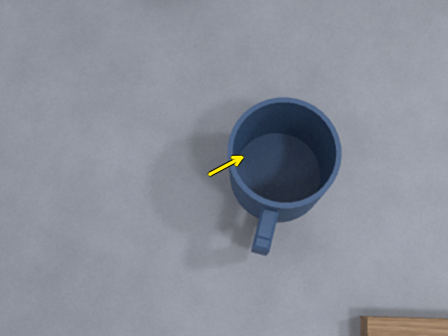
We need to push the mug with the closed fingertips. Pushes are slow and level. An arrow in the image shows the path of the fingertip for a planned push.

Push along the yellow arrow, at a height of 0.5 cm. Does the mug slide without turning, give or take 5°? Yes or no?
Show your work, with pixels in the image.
The push goes from [209, 174] to [241, 157].
In the image, it goes mostly right.
The center of mass is at [277, 174]. Projected to the push's height, it's at [275, 181].
The push's line passes above the center of mass.
Pushing right, above the center of mass, turns it clockwise.
Answer: No
